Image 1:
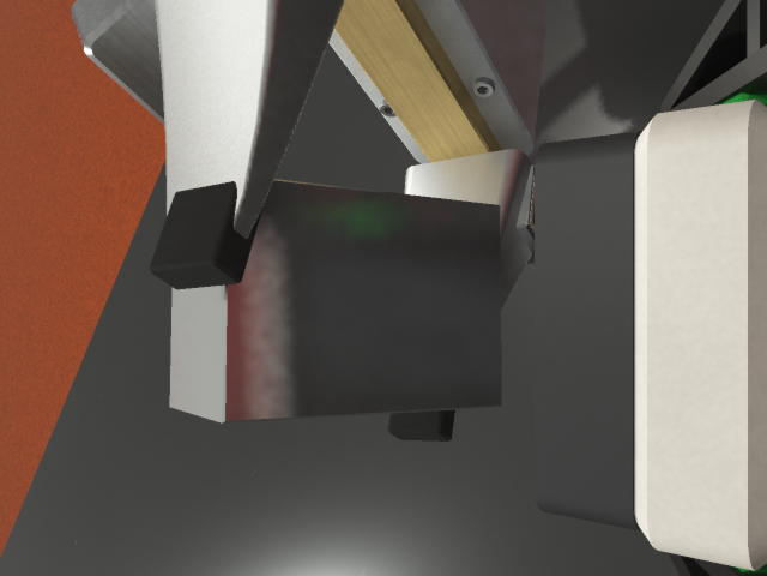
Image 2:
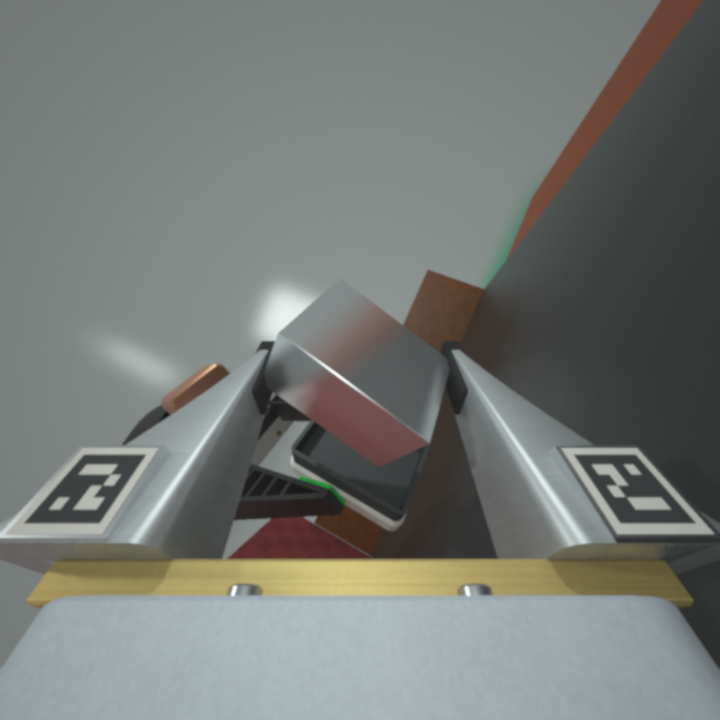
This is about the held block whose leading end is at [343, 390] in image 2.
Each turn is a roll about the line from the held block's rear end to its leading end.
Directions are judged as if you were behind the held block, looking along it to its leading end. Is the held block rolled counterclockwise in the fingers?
No

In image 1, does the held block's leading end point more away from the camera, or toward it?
Toward

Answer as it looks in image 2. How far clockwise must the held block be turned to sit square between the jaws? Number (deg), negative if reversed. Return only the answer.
-27

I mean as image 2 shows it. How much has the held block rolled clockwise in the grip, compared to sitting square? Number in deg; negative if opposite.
27

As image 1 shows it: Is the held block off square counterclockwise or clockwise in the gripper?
Counterclockwise
